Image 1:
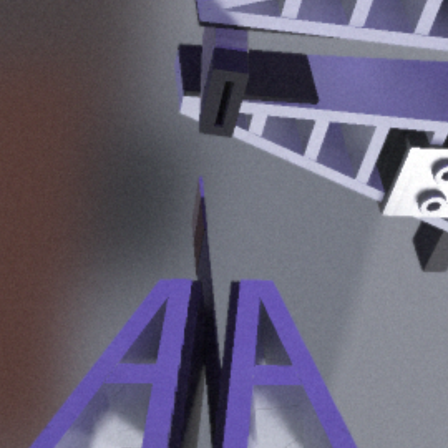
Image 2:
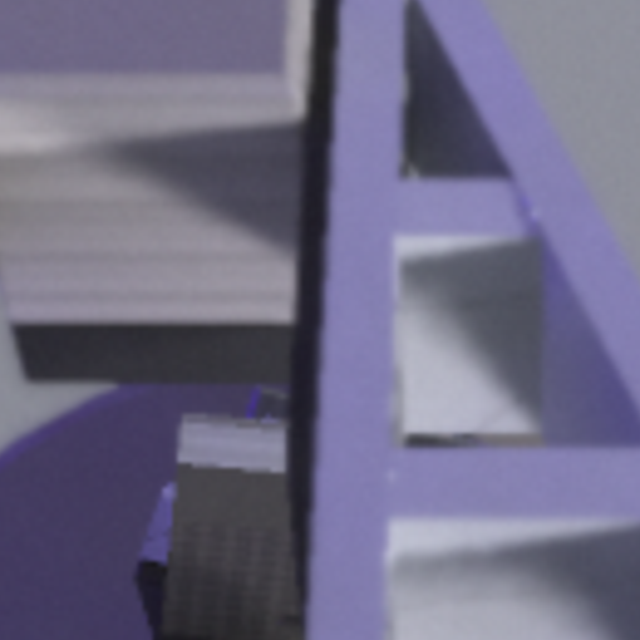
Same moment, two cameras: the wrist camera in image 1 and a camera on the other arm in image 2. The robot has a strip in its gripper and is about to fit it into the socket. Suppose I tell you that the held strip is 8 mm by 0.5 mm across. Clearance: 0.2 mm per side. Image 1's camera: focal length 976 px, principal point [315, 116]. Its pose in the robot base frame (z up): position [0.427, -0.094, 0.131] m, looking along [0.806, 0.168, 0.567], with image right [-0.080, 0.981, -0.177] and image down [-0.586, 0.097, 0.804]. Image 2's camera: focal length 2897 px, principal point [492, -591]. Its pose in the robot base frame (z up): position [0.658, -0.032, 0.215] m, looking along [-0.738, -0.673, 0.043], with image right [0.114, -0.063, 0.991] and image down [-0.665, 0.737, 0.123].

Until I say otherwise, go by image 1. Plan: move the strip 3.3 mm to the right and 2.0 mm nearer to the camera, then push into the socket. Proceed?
Not yet. Tilt the strip's tail end 5 degrees to the left and 6 degrees further from the camera, pivoting on its tip. Twist it 3 degrees clockwise, as seen from its tail end. Then make that move, and guide it straight in.
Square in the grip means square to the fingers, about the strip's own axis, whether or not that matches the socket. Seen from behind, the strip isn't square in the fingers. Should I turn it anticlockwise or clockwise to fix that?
anticlockwise
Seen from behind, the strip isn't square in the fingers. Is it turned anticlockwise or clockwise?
clockwise
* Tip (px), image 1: [196, 199]
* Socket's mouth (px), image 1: [223, 104]
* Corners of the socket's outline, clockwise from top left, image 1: [225, 82], [232, 83], [221, 125], [214, 124]
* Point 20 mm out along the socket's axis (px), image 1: [221, 207]
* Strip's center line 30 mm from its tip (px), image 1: [213, 382]
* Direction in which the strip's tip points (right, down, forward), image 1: [-0.16, -0.59, 0.79]
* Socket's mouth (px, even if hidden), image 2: [180, 324]
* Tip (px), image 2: [267, 425]
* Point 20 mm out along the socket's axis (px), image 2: [214, 513]
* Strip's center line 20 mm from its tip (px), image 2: [240, 612]
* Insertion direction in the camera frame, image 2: [0.00, -0.67, -0.74]
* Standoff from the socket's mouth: 16.9 mm
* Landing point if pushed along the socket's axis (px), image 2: [244, 258]
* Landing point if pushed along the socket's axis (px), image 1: [200, 114]
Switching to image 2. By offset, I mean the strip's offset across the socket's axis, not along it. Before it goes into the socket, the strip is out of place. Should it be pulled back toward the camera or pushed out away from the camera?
Pulled back
